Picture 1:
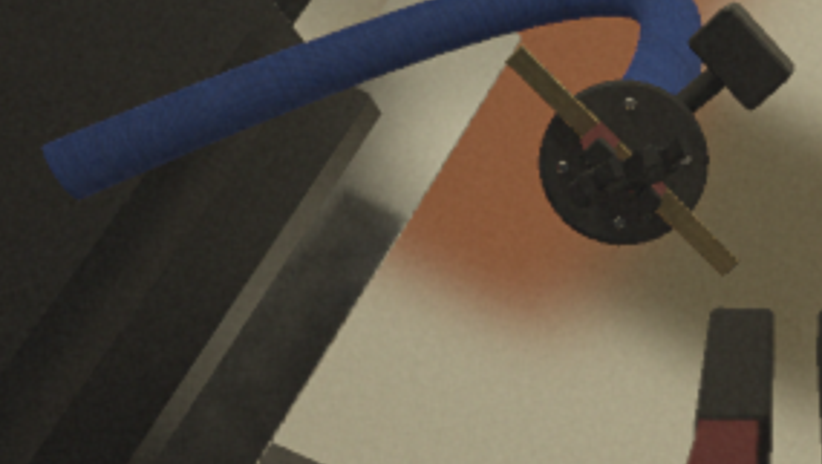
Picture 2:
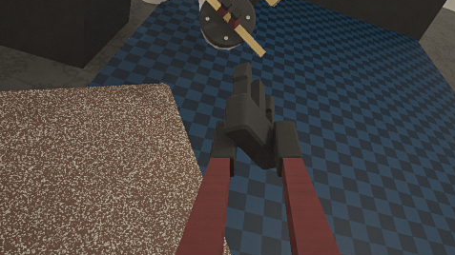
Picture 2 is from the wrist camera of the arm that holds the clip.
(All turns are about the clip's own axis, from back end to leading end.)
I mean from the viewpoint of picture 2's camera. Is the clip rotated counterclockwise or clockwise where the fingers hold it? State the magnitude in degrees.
25° counterclockwise
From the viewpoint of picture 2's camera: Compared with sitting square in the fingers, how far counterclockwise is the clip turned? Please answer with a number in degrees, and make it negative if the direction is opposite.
25
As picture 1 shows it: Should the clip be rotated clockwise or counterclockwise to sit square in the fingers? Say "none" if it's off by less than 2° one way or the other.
counterclockwise
